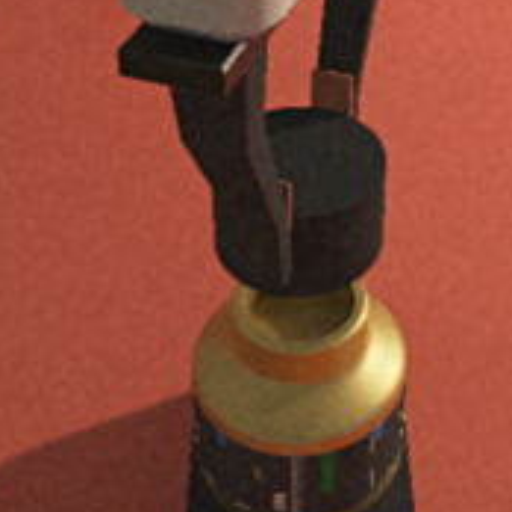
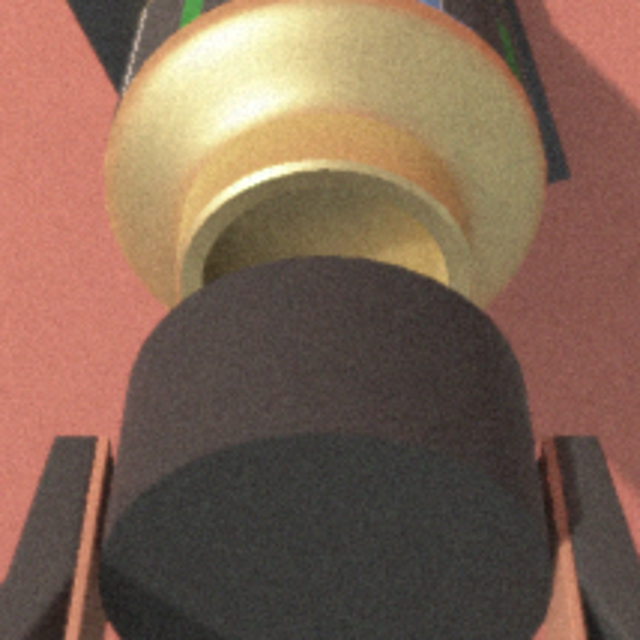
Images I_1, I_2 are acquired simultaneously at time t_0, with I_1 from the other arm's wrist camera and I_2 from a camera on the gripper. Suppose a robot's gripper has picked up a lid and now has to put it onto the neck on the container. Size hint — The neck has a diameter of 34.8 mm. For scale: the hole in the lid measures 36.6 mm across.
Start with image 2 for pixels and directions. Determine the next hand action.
It's lined up and straight, so push it straight on.
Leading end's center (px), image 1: (299, 236)
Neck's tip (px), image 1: (299, 299)
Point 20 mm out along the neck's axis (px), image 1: (299, 239)
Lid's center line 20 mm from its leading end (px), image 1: (298, 171)
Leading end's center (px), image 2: (326, 416)
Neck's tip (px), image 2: (324, 291)
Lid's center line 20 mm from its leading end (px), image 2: (325, 565)
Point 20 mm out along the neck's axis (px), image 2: (324, 409)
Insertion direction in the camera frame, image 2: [0.00, -0.75, 0.66]
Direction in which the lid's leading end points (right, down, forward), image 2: [0.00, -0.75, 0.66]
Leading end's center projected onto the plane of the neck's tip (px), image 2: (326, 292)
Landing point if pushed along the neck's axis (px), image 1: (299, 299)
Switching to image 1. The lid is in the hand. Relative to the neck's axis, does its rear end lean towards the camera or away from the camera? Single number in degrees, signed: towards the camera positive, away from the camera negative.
0
